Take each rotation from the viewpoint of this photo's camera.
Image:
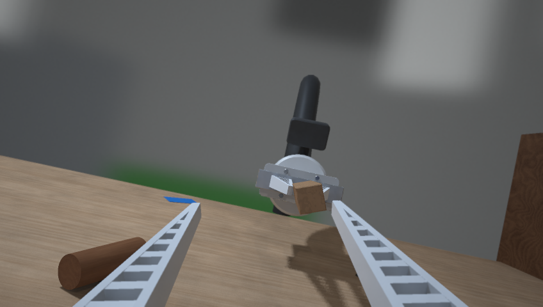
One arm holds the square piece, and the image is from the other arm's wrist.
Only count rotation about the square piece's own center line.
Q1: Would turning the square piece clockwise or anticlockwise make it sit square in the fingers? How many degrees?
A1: 22 degrees clockwise

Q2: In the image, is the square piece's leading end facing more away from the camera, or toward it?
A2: Toward

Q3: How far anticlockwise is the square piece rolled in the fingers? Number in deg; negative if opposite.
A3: +22
